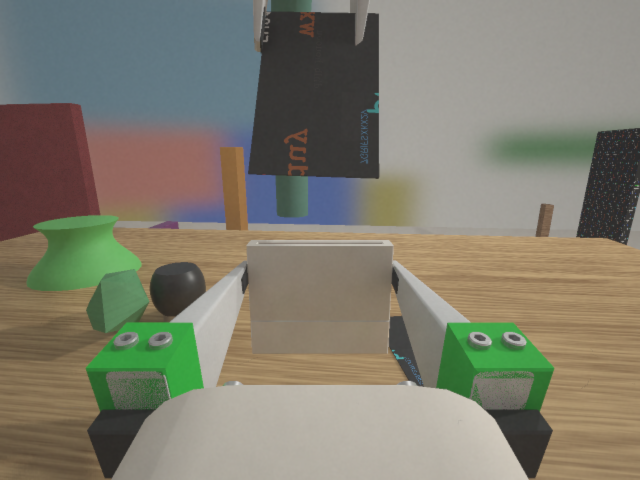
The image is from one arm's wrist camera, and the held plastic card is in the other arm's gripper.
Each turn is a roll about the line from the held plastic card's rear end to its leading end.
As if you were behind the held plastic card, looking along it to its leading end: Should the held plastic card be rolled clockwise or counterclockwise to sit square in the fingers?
Counterclockwise

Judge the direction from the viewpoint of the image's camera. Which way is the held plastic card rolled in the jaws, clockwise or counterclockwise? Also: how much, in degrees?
Counterclockwise, 9°

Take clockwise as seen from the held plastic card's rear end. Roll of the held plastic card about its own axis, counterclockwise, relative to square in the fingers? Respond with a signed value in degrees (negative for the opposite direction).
-9

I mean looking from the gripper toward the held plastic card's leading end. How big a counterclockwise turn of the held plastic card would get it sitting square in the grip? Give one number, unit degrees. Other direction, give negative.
9
